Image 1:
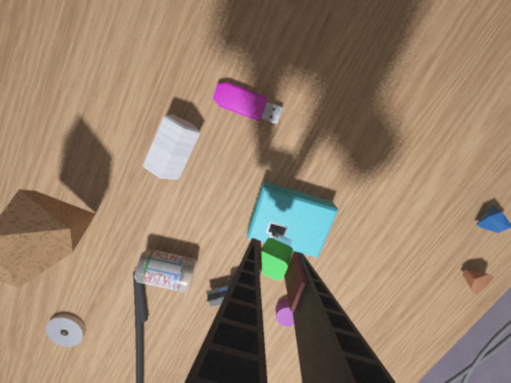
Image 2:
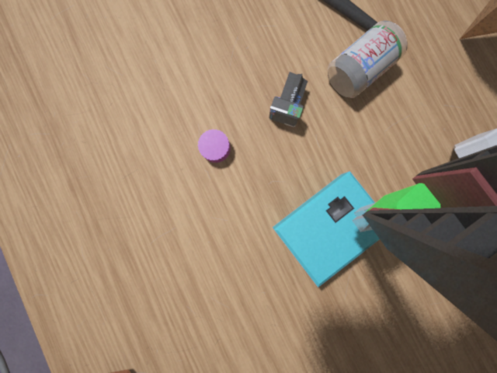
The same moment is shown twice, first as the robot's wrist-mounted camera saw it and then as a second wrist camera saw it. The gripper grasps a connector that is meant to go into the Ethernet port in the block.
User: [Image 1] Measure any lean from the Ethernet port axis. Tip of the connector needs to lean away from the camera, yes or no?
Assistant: No
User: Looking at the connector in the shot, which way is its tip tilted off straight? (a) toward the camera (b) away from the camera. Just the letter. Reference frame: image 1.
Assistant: b
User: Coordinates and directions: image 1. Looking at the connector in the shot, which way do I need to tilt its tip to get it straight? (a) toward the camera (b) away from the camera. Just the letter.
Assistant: a
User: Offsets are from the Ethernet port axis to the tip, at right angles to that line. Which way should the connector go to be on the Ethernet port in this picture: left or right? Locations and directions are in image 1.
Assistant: left
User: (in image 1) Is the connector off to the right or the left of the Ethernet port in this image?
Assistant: The right
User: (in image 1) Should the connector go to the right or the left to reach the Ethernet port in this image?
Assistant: The left
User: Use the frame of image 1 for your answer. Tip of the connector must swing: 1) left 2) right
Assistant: 1
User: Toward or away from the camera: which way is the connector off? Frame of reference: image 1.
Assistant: Toward the camera
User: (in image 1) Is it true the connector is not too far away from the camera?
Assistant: Yes
